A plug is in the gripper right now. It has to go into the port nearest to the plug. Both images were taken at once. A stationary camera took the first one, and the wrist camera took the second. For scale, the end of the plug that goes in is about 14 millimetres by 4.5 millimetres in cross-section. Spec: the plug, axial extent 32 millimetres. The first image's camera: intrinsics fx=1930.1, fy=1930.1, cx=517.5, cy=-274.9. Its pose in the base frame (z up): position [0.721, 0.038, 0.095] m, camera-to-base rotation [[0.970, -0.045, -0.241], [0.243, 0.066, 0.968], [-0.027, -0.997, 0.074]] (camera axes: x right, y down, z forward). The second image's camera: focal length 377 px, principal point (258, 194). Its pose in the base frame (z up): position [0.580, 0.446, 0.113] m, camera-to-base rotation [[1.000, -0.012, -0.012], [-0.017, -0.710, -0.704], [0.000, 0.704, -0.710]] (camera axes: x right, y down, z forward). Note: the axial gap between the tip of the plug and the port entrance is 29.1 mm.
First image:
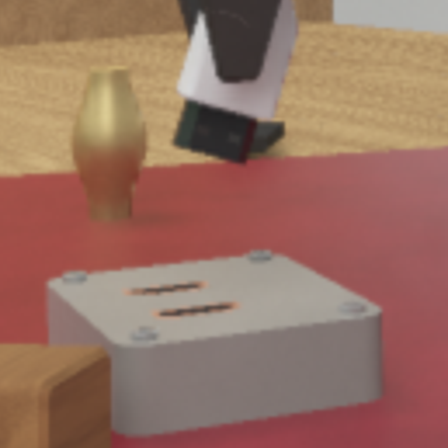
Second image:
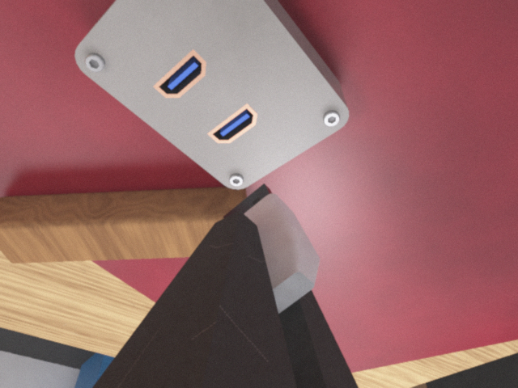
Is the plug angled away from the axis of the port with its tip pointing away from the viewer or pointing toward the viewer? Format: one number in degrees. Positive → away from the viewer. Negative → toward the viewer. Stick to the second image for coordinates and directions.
14
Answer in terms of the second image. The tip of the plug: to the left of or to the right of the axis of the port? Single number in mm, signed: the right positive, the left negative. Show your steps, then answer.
Tip at (248, 204), port at (234, 126)
Gap along the axis ≈ 29.1 mm
Pushed straight in, it lands at (250, 138)
Its miss has a component of 16.3 px to the right
Scale that way ≈ 3.2 px/mm
Offset = 16.3 / 3.2 = 5.1 mm
Final answer: 5.1
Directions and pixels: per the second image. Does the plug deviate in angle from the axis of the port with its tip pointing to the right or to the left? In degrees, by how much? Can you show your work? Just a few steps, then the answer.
Tip at (248, 204)
30 mm back along its center line: (281, 285)
If it were straight, that would be at (245, 309)
The difference has a component of 33.2 px to the right
At about 4.95 px/mm, that's 33.2 / 4.95 = 6.7 mm
Its back end leans asin(6.7 / 30) = 13° that way, so its tip points to the left
Final answer: 13° left
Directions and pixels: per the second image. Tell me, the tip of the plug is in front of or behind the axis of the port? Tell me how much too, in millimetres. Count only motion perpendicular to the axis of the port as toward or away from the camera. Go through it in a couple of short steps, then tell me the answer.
The second image: tip at (248, 204), port at (234, 126)
The first image: tip at (209, 156), port at (197, 310)
Let g be the gap along the axis, d the offset away from the second image's camera, and s the offset to the right in the second image
s ≈ 5.1 mm
In the second image it looks 19.8 mm out along the axis: 0.57 g + 0.82 d - 0.03 s = 19.8
In the first image it looks 27.1 mm out along the axis: 0.98 g - 0.18 d - 0.1 s = 27.1
Solving: g = 28.9 mm, d = 4.2 mm
Final answer: 4.2 mm behind
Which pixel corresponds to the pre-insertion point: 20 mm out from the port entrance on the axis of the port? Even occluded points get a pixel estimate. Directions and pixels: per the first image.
(196, 201)
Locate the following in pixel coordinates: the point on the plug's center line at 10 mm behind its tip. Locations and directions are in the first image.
(225, 103)
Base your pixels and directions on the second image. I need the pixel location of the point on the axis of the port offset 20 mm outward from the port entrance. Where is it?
(231, 169)
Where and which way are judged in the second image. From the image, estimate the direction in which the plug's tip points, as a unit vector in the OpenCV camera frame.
[-0.24, -0.51, 0.82]
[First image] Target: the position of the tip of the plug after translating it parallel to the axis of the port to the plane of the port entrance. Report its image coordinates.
(211, 316)
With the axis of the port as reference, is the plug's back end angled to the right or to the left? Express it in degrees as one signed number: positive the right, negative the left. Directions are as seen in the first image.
18
